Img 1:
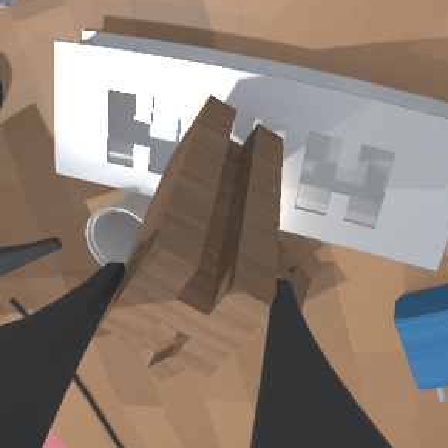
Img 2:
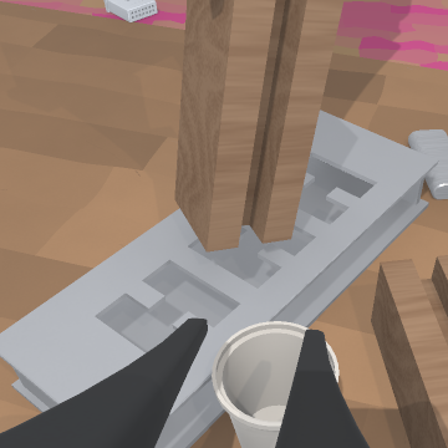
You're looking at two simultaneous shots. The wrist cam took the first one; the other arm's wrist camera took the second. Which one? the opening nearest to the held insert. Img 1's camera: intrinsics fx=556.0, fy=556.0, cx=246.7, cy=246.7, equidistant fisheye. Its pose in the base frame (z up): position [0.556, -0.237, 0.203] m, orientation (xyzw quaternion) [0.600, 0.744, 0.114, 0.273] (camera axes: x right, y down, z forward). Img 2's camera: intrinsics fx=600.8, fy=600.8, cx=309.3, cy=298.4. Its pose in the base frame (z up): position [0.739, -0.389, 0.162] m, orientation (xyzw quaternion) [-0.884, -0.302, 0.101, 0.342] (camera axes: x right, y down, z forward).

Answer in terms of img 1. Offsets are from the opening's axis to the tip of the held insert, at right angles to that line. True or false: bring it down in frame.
True
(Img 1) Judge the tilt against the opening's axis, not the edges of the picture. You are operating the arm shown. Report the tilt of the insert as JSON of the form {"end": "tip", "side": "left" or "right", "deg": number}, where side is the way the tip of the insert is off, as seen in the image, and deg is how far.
{"end": "tip", "side": "left", "deg": 11}
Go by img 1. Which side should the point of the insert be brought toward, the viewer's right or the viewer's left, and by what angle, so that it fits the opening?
The viewer's right, 11°
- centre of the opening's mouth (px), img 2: (252, 241)
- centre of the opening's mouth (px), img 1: (239, 155)
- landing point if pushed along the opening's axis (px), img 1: (232, 140)
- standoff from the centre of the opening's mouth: 0.0090 m
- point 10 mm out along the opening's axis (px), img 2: (251, 218)
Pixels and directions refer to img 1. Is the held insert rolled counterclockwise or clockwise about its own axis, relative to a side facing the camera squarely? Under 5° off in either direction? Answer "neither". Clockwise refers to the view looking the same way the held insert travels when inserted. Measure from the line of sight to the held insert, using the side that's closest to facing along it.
clockwise
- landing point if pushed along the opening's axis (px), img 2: (234, 239)
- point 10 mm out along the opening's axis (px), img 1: (231, 165)
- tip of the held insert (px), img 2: (232, 219)
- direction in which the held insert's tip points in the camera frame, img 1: [0.08, -0.59, 0.81]
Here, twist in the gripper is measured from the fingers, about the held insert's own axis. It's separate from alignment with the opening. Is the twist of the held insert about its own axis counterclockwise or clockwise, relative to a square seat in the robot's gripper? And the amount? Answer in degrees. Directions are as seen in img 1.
clockwise, 30°
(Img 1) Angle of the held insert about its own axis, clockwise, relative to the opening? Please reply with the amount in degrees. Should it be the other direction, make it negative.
+25
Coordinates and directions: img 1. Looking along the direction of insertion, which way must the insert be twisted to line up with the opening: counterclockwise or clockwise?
counterclockwise
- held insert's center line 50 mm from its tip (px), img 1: (204, 230)
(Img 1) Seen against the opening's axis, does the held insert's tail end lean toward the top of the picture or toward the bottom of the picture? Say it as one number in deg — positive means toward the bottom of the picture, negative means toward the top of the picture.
+5
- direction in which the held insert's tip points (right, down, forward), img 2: [-0.20, 0.74, 0.64]
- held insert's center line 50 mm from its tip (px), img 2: (253, 67)
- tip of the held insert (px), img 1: (225, 148)
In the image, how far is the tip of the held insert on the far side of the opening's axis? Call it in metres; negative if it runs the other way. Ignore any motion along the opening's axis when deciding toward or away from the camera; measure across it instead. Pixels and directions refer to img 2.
+0.0015
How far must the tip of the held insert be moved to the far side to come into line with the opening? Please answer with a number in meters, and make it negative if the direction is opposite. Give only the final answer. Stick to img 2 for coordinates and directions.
-0.0015
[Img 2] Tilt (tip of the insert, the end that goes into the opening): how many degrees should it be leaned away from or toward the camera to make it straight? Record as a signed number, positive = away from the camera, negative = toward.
6°
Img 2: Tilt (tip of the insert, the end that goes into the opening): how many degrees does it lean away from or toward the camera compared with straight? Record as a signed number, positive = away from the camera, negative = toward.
-6°
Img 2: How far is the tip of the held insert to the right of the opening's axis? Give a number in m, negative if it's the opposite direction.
-0.0061
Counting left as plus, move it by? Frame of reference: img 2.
-6.1 mm
